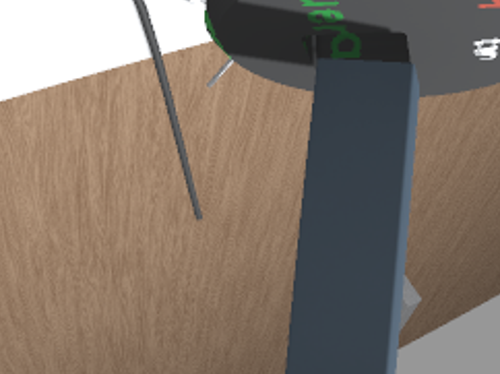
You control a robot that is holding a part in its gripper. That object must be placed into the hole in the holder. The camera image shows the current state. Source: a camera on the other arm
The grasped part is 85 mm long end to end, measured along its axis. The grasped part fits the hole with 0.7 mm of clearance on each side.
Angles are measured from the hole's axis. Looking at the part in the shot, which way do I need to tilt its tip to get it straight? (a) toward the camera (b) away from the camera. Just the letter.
b
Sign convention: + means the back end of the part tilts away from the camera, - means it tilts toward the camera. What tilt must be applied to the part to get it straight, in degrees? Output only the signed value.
-4
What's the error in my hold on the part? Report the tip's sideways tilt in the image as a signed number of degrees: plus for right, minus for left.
5°
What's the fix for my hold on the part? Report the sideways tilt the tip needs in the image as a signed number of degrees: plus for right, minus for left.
-5°
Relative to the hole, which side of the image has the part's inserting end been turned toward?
Right
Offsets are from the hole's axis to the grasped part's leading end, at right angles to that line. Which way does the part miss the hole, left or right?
right
